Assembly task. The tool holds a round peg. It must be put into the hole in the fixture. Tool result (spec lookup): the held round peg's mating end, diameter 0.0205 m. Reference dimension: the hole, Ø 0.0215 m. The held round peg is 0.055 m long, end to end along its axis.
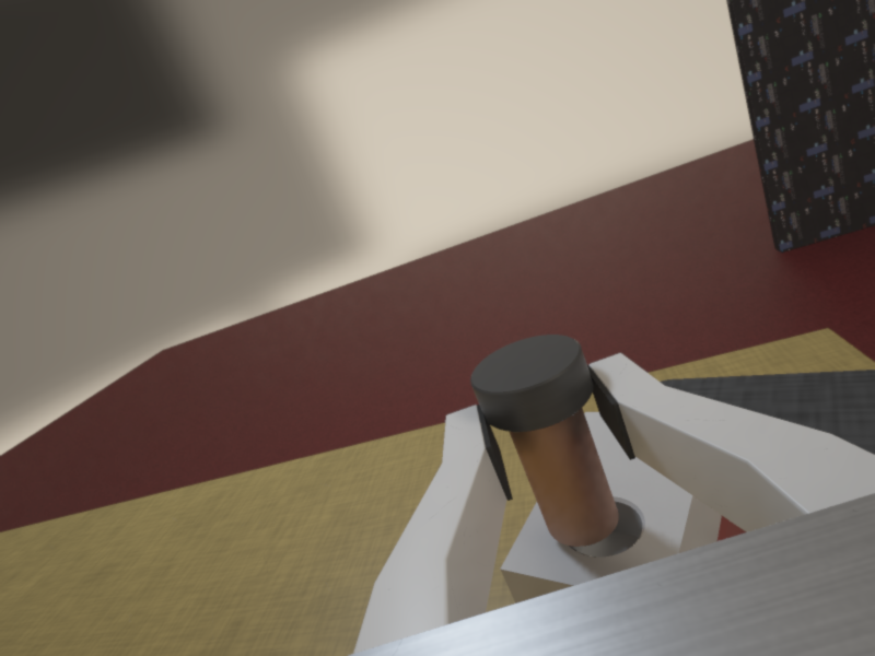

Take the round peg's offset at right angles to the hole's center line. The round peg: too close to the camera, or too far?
Too far

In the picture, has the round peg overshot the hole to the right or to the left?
It has overshot to the left.

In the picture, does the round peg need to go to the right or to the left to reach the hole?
It needs to go to the right.
